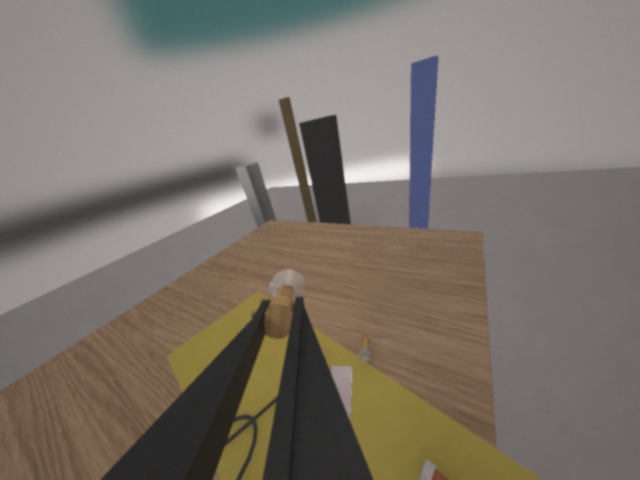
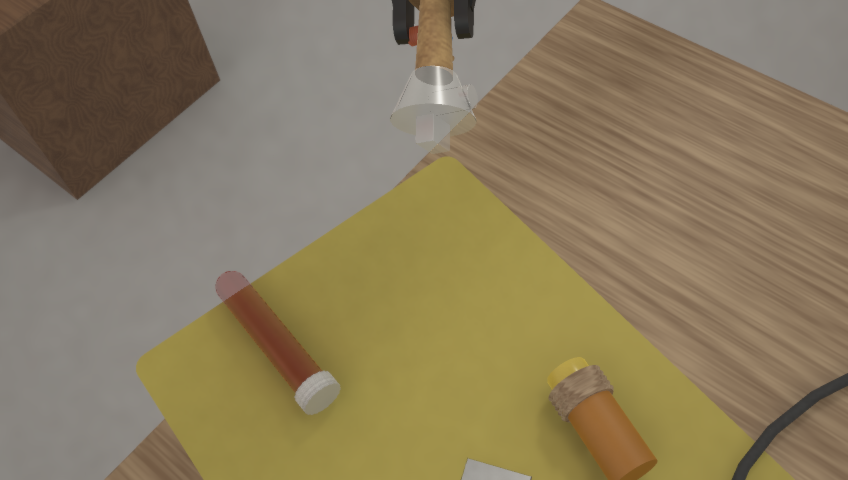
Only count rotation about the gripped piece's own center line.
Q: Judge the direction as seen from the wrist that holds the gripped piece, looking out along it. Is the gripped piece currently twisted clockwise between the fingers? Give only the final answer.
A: Yes
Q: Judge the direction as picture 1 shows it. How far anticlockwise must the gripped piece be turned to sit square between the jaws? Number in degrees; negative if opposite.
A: 16
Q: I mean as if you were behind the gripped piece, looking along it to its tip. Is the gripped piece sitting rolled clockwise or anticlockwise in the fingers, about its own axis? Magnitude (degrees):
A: 16 degrees clockwise
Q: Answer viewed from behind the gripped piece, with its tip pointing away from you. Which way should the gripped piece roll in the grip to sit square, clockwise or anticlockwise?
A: Anticlockwise
